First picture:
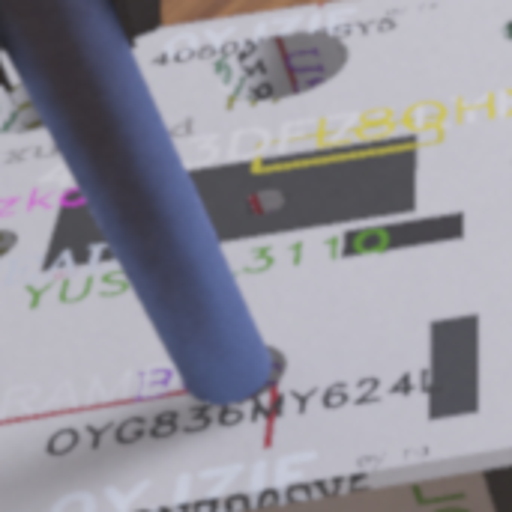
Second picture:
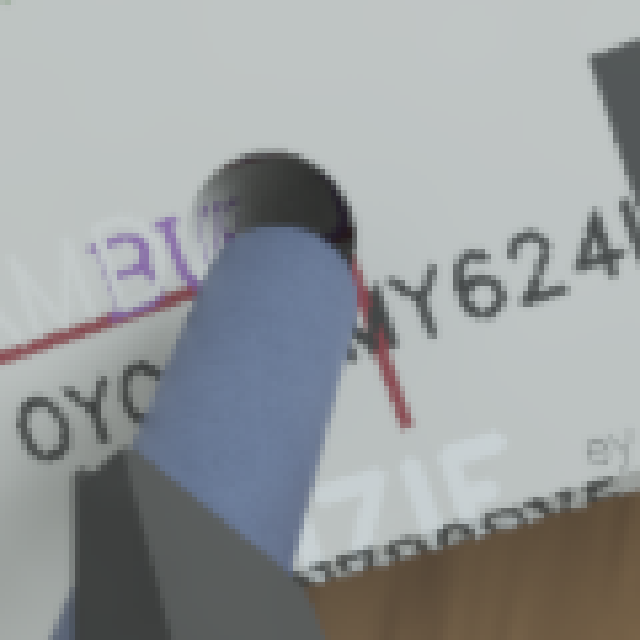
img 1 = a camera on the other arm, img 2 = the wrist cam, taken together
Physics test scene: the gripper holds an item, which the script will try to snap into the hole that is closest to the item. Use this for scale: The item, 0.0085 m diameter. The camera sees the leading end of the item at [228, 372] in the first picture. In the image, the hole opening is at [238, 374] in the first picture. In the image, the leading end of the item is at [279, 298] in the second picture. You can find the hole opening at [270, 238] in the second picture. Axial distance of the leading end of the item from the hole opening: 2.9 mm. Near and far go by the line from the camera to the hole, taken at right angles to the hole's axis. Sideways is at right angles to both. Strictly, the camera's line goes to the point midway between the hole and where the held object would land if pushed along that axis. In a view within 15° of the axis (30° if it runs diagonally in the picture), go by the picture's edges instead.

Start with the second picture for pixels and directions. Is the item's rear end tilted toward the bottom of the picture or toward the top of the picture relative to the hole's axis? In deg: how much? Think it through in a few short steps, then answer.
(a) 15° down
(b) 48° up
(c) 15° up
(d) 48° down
Tip at [279, 298]
20 mm back along its center line: [231, 441]
If it were straight, that would be at [167, 347]
The difference has a component of 111.0 px toward the bottom of the picture
At about 21.29 px/mm, that's 111.0 / 21.29 = 5.2 mm
Its rear end leans asin(5.2 / 20) = 15° that way, so its tip points toward the top of the picture
Answer: a
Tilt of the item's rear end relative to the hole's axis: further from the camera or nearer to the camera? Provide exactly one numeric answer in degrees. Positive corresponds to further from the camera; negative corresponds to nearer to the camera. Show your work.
Tip at [279, 298]
20 mm back along its center line: [231, 441]
If it were straight, that would be at [167, 347]
The difference has a component of 20.1 px nearer to the camera
At about 20.31 px/mm, that's 20.1 / 20.31 = 1.0 mm
Its rear end leans asin(1.0 / 20) = 3° that way, so its tip points further from the camera
Answer: -3
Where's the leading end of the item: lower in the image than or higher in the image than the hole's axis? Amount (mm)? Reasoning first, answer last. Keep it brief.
Tip at [279, 298], hole at [270, 238]
Gap along the axis ≈ 2.9 mm
Pushed straight in, it lands at [293, 292]
Its miss has a component of 59.1 px toward the bottom of the picture
Scale that way ≈ 18.22 px/mm
Offset = 59.1 / 18.22 = 3.2 mm
Answer: 3.2 mm lower
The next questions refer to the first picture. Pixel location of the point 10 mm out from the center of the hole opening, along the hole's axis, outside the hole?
[205, 296]
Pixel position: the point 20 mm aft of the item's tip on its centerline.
[164, 242]
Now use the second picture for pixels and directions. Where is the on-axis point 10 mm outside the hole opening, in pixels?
[219, 256]
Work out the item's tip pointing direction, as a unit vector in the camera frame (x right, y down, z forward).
[0.18, -0.42, 0.89]
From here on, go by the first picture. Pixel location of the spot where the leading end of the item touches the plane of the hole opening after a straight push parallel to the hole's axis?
[238, 394]
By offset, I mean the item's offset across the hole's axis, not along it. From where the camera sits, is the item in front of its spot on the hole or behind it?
in front
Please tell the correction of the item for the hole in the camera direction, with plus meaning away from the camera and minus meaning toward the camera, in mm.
+3.1 mm
